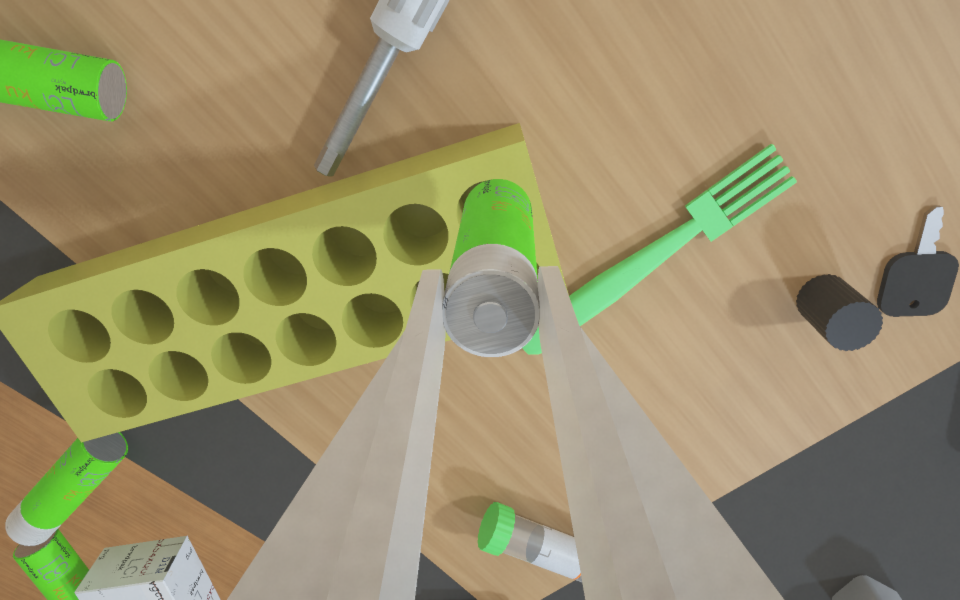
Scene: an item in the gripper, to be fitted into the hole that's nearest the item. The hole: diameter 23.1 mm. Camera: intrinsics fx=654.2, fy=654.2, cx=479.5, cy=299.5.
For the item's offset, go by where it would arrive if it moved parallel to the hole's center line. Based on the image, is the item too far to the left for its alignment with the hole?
No
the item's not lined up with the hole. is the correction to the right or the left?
to the left
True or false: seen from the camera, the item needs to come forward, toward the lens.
False
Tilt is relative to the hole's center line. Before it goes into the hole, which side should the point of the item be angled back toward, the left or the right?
It should be angled back toward the left.
